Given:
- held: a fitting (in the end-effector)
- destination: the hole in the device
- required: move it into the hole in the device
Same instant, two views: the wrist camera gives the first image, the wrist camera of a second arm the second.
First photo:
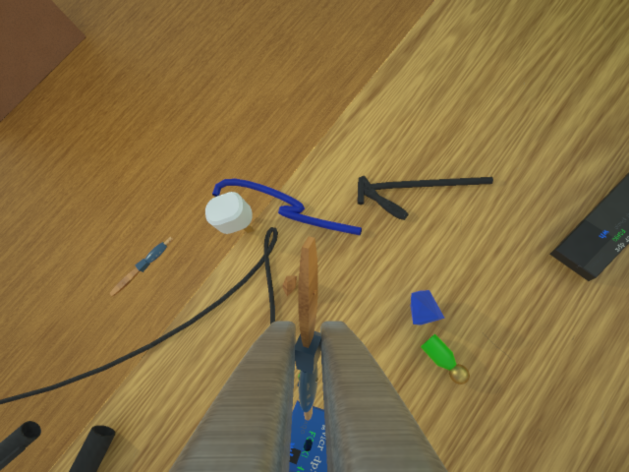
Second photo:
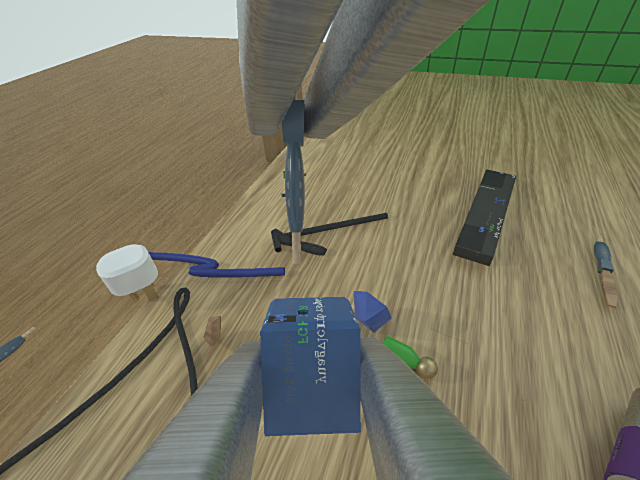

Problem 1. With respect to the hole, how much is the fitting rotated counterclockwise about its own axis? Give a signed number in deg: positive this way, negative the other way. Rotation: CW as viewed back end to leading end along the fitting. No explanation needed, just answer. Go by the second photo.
0

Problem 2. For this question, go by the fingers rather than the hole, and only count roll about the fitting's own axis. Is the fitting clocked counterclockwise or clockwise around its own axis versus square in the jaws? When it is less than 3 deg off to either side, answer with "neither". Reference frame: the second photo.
clockwise

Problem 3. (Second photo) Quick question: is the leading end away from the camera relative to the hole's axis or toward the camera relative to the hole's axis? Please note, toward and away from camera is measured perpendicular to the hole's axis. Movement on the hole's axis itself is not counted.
away

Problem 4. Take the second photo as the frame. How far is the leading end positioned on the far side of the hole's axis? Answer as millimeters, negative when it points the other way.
4

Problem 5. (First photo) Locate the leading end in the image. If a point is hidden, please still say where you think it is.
(308, 415)

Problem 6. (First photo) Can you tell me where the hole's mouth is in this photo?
(308, 445)

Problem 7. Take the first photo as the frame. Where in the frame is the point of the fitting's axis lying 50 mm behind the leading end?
(308, 312)

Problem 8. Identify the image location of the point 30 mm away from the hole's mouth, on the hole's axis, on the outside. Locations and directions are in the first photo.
(308, 398)

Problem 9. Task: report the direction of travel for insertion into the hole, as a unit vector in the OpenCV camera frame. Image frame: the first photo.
[-0.01, 0.81, 0.59]

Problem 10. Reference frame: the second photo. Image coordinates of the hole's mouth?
(303, 312)

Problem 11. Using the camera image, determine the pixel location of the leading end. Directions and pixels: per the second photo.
(296, 262)

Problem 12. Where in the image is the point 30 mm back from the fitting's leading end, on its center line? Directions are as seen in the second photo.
(293, 142)

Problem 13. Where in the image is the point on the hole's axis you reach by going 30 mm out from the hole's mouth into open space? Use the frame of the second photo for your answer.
(300, 190)

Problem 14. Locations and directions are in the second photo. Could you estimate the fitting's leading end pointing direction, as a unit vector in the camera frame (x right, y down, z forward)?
[0.02, 0.99, 0.13]

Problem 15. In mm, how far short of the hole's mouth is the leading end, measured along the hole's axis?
12 mm

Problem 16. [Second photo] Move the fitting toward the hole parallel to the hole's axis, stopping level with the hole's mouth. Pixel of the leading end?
(298, 307)

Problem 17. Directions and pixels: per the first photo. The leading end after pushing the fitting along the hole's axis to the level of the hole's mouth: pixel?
(308, 432)

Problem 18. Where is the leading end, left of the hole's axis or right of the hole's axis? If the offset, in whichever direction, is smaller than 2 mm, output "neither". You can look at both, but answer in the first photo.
neither

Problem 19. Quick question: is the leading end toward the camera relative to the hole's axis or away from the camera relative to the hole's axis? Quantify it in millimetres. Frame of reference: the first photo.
away, 4 mm

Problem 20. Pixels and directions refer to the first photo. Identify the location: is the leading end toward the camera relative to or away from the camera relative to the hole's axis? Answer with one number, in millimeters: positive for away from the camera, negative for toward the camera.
4
